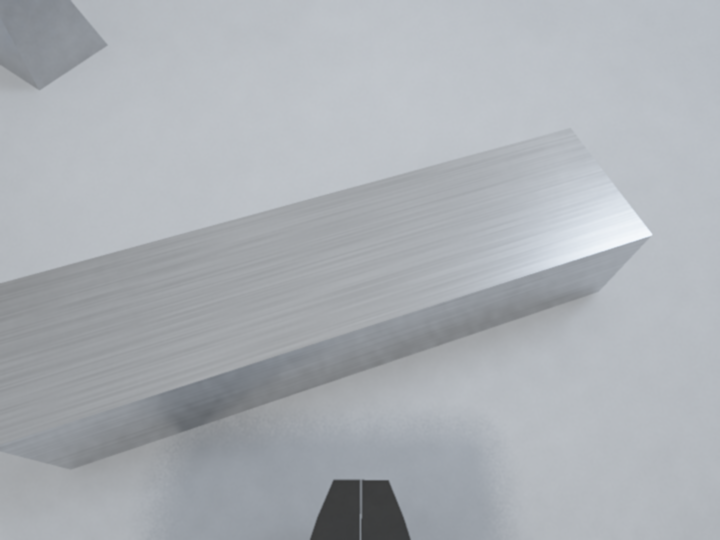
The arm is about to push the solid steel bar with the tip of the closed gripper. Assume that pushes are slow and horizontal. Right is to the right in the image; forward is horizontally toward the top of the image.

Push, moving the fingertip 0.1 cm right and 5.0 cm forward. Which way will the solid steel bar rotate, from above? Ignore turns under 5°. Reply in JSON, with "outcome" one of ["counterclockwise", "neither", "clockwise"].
{"outcome": "counterclockwise"}

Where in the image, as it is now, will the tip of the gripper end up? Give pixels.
(365, 279)

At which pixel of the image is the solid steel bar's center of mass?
(334, 289)

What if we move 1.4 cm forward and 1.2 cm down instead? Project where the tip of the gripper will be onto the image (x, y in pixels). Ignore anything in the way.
(360, 444)
